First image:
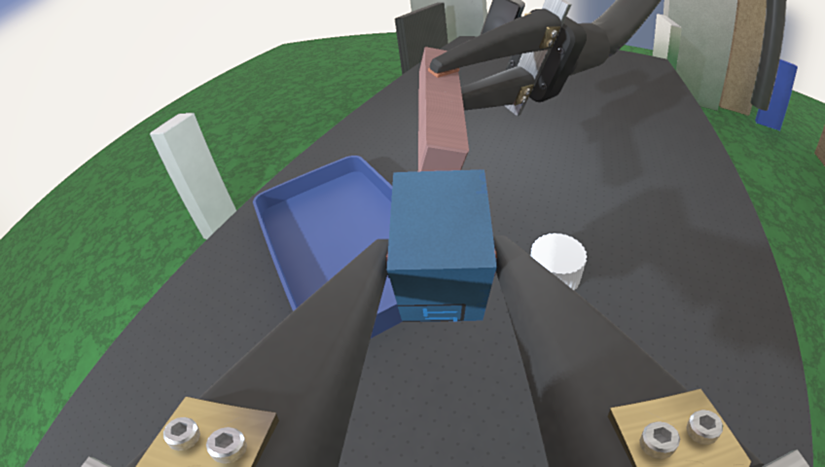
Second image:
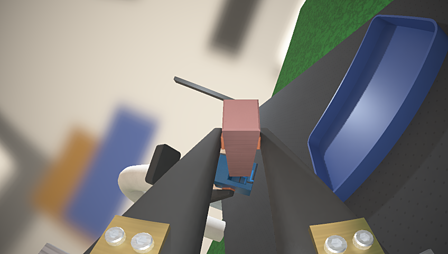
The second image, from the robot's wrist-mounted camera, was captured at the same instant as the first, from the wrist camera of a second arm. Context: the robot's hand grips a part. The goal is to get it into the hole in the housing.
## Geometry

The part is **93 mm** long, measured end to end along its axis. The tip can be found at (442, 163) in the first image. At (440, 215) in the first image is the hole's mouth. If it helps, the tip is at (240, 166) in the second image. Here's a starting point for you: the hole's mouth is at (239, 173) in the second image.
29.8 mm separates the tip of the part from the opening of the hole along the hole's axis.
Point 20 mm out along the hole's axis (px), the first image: (439, 177)
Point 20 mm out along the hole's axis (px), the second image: (239, 167)
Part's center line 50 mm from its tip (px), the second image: (240, 146)
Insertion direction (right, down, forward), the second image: [0.07, 0.47, 0.88]
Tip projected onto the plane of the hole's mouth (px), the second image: (240, 174)
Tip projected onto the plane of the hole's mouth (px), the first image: (445, 217)
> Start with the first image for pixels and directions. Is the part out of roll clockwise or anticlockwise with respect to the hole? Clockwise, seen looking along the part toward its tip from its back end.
Anticlockwise
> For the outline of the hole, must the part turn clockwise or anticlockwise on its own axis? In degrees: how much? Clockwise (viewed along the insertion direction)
Clockwise, 15°
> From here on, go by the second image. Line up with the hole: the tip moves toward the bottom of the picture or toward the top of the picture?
Up
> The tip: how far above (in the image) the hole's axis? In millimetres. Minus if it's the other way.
-2.2
